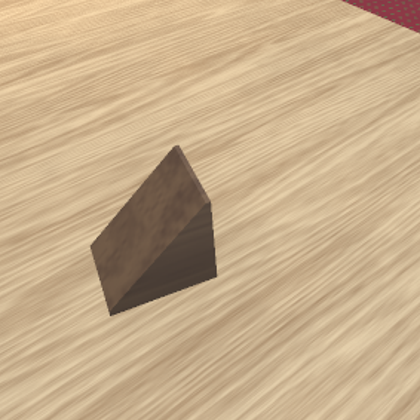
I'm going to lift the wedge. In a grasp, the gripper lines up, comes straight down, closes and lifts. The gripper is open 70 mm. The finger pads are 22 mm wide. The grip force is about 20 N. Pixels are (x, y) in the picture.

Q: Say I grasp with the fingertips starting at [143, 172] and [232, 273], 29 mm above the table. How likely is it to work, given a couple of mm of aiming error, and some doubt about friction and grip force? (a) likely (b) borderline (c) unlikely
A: a
